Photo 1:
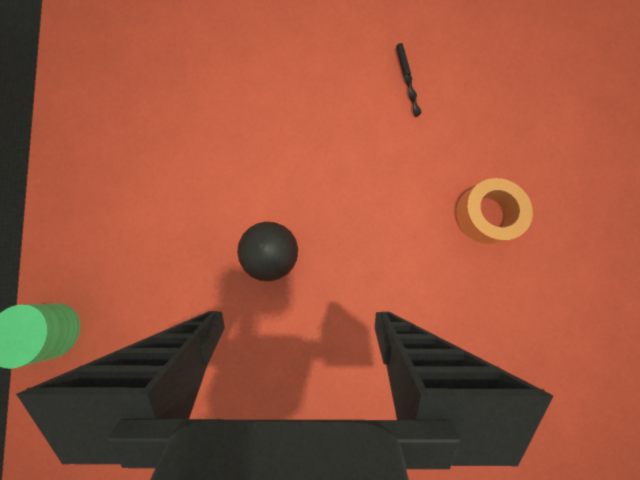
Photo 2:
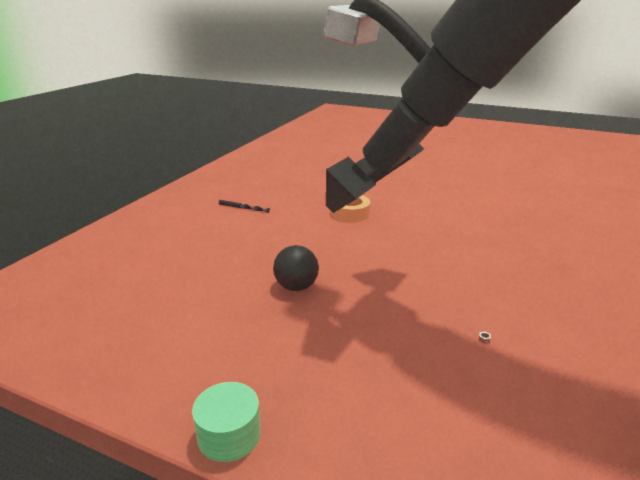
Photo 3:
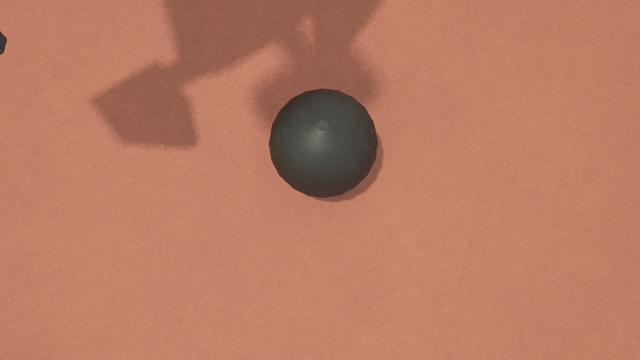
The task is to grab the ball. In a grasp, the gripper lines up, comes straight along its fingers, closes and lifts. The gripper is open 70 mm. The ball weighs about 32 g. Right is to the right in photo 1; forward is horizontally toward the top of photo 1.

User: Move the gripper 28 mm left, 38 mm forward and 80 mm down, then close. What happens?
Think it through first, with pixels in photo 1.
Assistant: Open fingertips: (226, 259) and (316, 259)
Their height above the table: 23 mm
Way in: clear.
The fingers overlap it by 20 mm from their tips.
Width at the pads: 44 mm
Once gripped, the pads press on it about 15° from head-on.
Weight: about 32 g
Center of mass: (268, 251)
The pads can hold that.
Answer: It's held firmly, and lifts cleanly.

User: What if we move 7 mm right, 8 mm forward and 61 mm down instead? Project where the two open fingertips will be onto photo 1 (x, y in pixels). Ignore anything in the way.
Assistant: (265, 298) and (367, 299)
